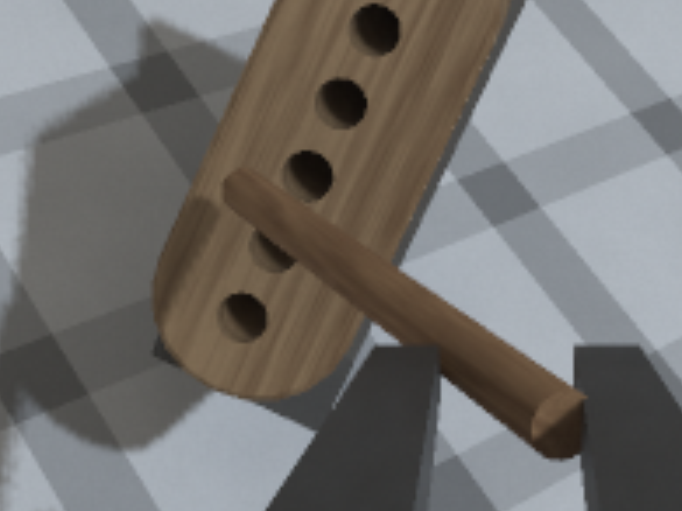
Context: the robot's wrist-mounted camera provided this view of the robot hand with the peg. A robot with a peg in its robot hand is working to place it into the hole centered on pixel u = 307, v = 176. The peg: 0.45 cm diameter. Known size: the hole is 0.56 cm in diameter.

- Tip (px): (243, 189)
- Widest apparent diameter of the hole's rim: 53 px
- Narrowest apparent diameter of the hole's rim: 51 px
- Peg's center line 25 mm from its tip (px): (323, 248)
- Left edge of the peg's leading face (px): (221, 191)

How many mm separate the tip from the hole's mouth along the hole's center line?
Can't tell exactly from nearly end-on: probably 0 to 16 mm. A side view would help.
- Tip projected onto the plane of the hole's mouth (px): (260, 173)

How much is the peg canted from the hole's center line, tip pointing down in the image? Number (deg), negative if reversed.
-1

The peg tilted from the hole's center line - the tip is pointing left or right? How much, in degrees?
Left, 28 degrees

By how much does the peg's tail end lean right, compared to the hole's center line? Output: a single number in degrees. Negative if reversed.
+28

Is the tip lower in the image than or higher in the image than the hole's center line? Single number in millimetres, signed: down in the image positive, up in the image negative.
0

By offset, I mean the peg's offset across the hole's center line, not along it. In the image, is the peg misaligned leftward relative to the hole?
Yes

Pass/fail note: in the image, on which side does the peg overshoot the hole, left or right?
Left
